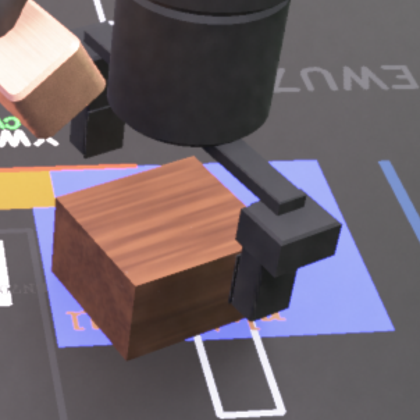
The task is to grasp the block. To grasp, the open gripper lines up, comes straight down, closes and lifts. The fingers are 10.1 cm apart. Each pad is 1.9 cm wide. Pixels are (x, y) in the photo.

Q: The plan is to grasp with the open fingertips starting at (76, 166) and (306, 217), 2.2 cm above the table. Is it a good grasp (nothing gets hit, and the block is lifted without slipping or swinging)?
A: No.
